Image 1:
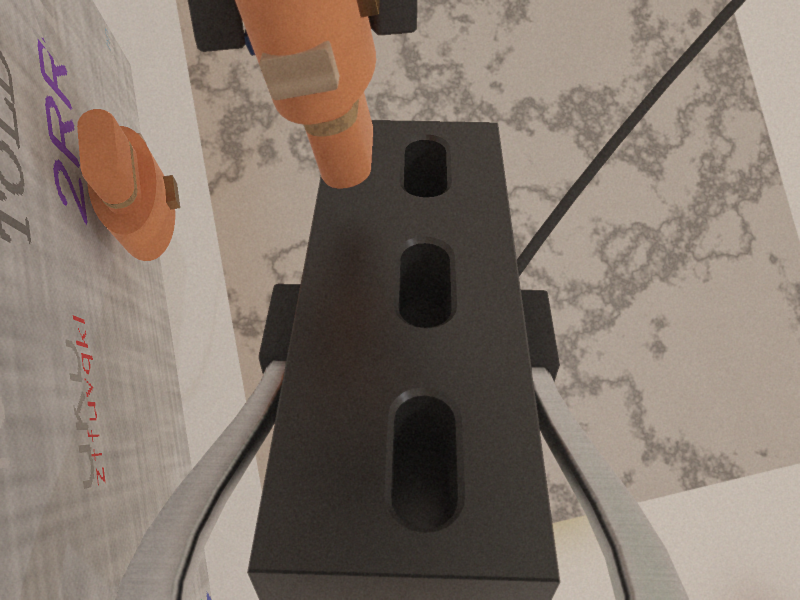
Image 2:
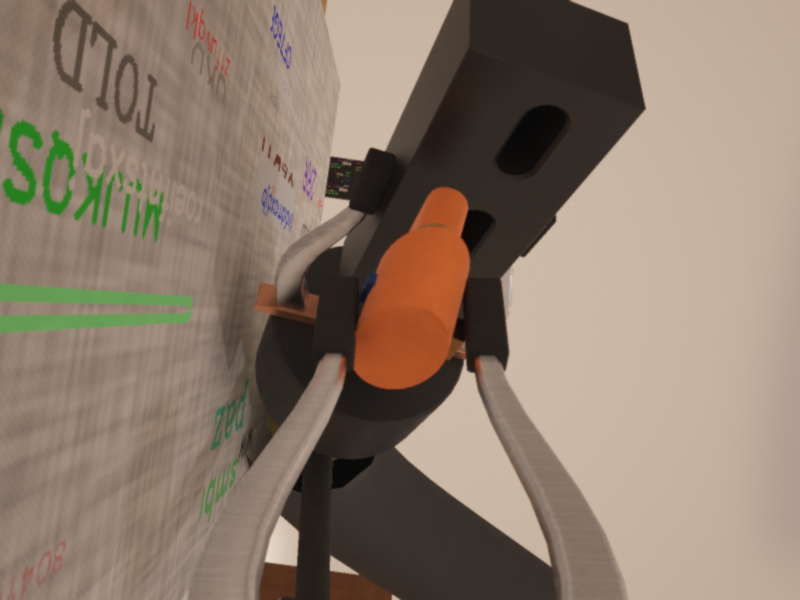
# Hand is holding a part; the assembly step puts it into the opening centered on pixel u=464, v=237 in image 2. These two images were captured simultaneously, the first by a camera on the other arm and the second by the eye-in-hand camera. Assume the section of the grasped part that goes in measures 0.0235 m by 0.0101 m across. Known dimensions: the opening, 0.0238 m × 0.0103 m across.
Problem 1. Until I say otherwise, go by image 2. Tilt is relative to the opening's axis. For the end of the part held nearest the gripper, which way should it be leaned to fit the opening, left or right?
right
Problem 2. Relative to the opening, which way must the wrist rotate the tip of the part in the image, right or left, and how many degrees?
Left, 10.5 degrees
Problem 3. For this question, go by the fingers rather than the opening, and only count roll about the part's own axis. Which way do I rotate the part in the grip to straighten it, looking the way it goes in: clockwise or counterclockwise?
counterclockwise
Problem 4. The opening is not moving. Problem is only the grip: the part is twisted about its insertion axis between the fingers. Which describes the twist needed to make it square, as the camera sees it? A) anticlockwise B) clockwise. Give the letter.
A
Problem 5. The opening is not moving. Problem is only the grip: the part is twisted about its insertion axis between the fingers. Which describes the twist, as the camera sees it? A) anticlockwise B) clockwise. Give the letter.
B
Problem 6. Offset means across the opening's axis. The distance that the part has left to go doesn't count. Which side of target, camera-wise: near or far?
Near.
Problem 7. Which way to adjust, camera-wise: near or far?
Far.
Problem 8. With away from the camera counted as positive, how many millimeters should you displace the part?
25.6 mm
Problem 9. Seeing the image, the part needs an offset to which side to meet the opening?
The right
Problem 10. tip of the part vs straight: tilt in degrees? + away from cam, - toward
+3.7°
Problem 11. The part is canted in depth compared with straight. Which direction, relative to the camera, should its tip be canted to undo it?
Toward the camera
